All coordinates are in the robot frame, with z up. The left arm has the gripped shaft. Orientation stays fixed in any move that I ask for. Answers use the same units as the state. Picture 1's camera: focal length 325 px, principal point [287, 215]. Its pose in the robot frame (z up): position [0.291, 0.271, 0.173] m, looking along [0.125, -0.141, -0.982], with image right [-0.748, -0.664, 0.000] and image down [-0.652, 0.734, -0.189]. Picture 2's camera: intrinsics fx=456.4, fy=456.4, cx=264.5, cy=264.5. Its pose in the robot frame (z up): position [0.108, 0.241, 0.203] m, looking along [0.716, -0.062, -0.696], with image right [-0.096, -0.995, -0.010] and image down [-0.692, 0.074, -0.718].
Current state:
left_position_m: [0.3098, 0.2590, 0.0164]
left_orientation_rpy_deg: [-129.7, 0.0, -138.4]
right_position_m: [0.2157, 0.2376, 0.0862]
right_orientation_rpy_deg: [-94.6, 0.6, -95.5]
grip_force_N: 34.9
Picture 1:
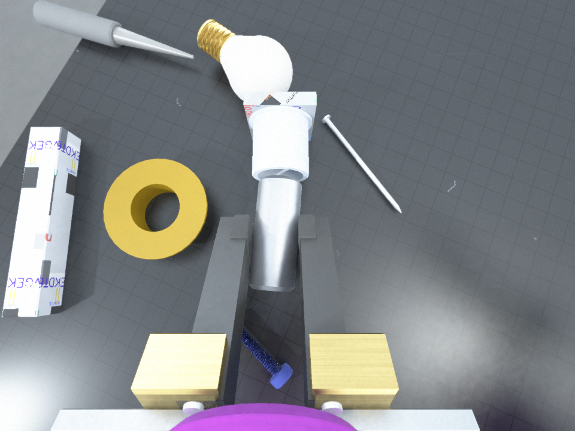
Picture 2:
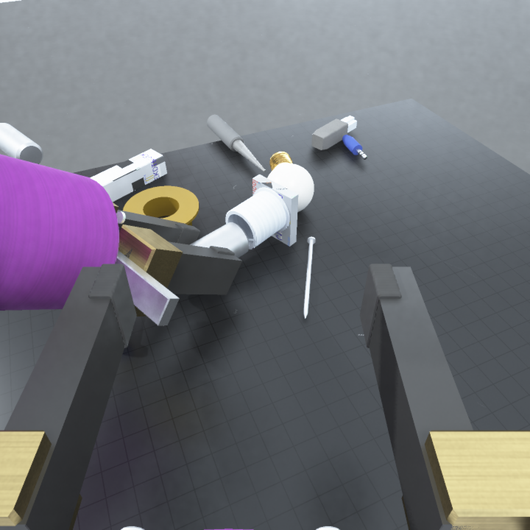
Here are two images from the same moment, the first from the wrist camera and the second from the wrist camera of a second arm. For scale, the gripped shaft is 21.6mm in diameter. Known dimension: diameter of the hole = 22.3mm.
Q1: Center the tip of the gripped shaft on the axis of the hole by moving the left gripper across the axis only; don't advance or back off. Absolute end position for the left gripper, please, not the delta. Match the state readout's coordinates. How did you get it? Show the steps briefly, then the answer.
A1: Now at [0.3098, 0.2590, 0.0164]
Move by [0.0000, 0.0000, 0.0045]
x: 0.3098 + 0.0000 = 0.3098
y: 0.2590 + 0.0000 = 0.2590
z: 0.0164 + 0.0045 = 0.0209
So: [0.3098, 0.2590, 0.0209]
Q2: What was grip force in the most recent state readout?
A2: 34.9 N
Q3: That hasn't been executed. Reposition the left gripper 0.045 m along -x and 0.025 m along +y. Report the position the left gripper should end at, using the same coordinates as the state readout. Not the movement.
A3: [0.2648, 0.2840, 0.0164]
